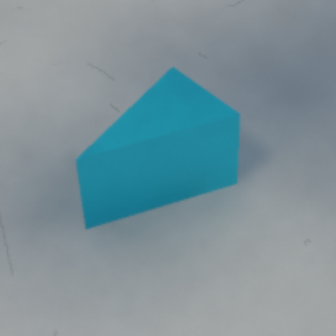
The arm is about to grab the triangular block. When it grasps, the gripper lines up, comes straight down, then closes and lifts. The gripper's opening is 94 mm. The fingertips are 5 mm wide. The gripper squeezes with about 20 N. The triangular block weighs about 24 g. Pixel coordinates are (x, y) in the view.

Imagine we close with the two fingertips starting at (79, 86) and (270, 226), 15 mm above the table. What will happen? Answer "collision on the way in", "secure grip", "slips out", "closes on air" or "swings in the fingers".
secure grip
